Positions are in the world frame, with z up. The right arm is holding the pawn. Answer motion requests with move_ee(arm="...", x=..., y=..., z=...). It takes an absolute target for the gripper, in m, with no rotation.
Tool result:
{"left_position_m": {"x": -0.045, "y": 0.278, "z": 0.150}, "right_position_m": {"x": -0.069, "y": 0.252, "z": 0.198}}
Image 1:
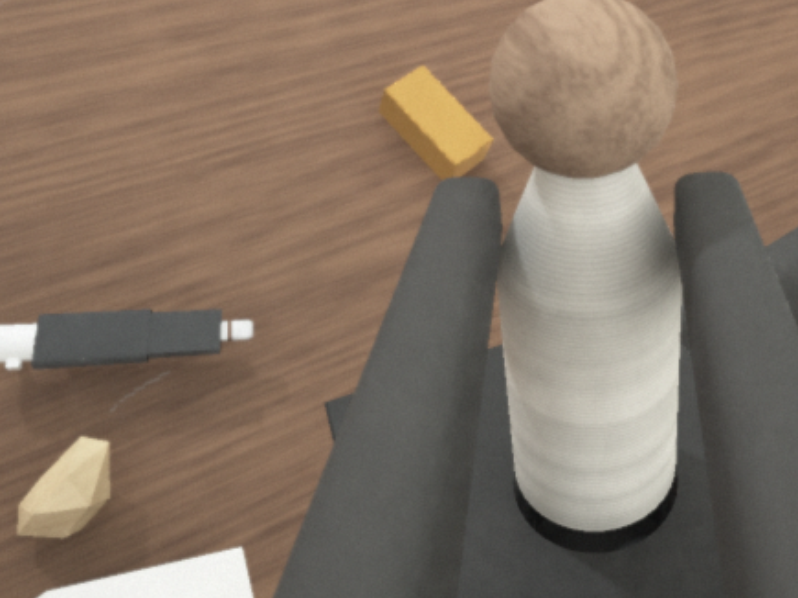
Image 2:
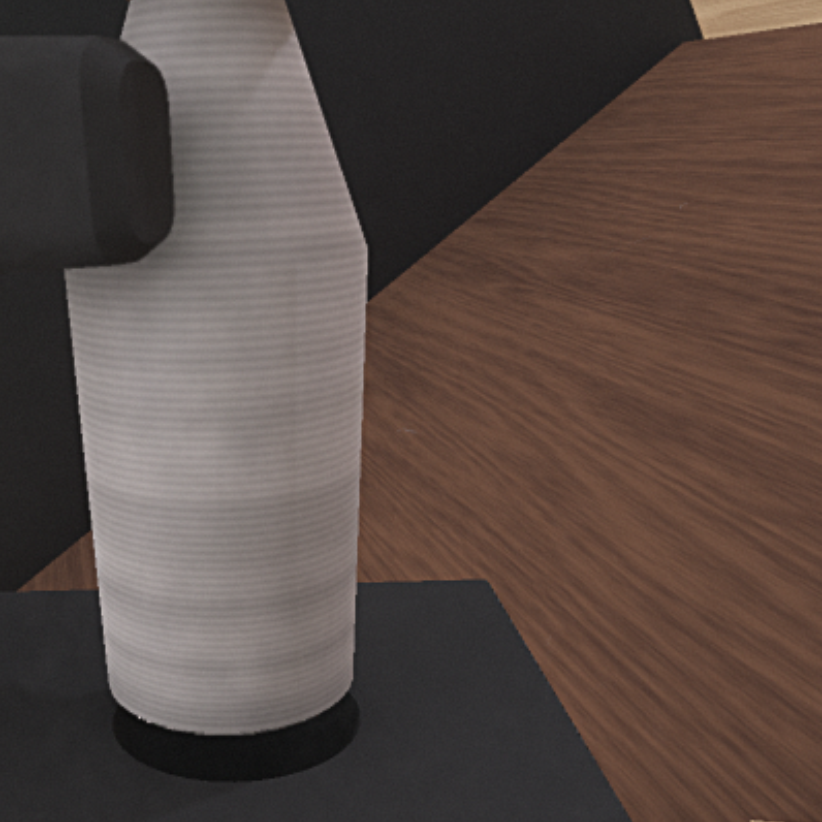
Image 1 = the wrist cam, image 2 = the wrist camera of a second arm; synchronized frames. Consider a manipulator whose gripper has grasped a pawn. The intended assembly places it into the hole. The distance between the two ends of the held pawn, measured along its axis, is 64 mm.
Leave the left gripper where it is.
move_ee(arm="left", x=-0.045, y=0.278, z=0.150)
